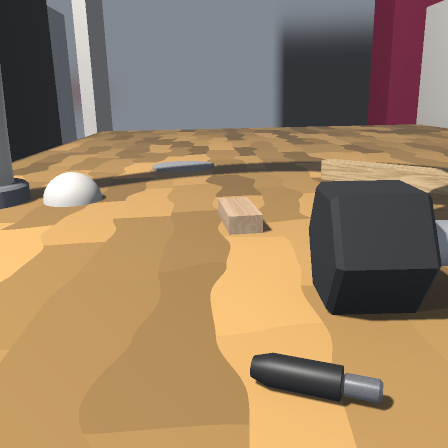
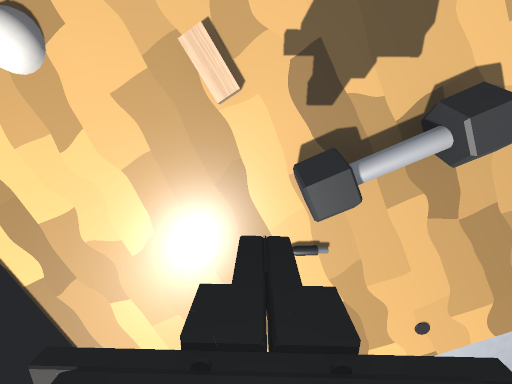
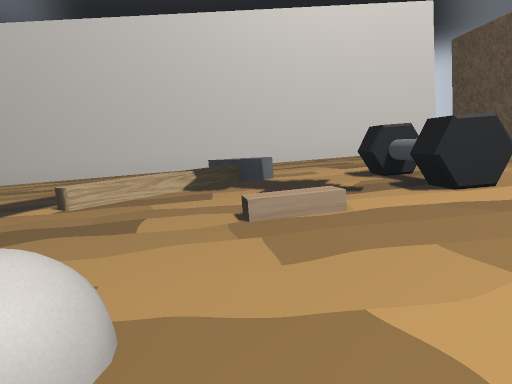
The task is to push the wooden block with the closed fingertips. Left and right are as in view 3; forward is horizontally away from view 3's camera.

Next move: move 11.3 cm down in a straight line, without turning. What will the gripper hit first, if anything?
Nothing
